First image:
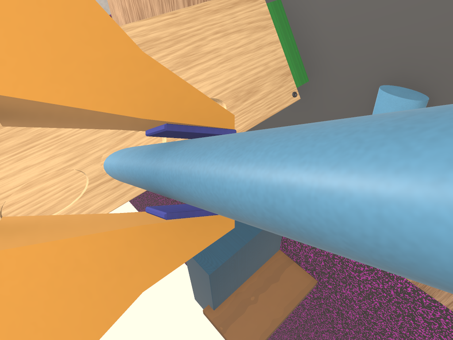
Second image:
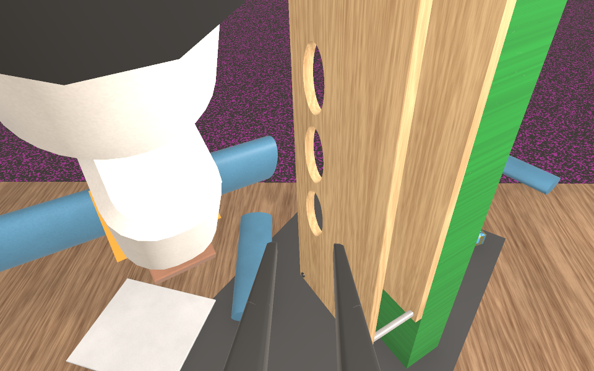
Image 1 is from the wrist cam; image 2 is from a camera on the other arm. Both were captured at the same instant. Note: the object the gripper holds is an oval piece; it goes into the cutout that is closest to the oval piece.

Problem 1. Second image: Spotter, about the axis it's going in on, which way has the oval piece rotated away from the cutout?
Clockwise
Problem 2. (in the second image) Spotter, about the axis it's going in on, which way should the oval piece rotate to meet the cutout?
Counterclockwise
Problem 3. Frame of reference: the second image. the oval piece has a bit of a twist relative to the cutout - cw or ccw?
cw
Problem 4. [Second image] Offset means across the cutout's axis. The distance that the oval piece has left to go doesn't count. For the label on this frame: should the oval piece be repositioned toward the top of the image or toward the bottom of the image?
Bottom
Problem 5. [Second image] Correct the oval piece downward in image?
Yes
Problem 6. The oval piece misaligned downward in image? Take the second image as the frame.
No
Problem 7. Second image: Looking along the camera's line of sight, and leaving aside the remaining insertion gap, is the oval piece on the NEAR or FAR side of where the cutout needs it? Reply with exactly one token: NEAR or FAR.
FAR
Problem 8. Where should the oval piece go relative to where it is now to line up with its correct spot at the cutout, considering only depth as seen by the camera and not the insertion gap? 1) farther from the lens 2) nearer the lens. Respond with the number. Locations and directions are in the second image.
2
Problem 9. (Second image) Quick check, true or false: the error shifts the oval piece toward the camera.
False
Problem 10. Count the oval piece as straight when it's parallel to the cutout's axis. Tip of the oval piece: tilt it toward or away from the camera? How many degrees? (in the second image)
Toward, 1.7°
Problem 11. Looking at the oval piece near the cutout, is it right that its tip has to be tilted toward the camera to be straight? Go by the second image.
Yes
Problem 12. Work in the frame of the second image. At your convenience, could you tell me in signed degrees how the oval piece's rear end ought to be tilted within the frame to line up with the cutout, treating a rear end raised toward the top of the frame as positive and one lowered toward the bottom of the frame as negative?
-2.7°
